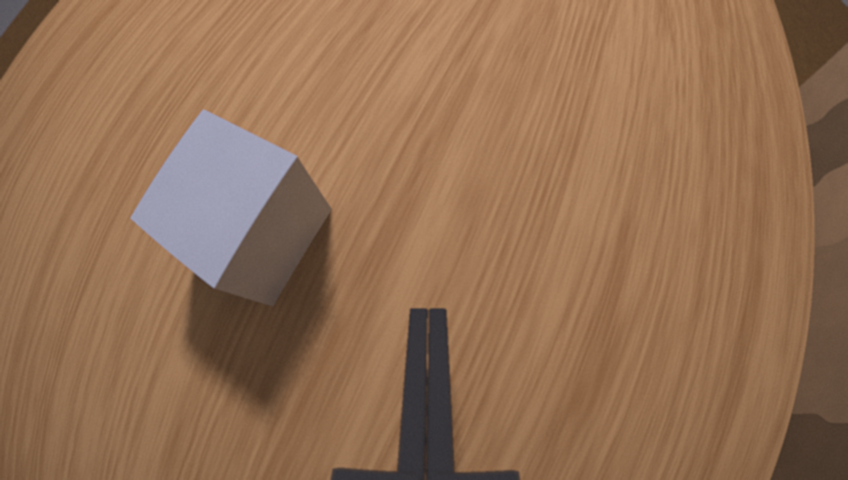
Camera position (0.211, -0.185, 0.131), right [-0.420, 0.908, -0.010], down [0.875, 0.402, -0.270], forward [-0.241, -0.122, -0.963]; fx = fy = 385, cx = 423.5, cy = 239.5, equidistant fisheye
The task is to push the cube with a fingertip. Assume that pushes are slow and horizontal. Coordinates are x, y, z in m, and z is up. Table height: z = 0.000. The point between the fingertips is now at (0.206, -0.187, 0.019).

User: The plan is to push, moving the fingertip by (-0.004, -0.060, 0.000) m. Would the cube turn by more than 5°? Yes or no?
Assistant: No
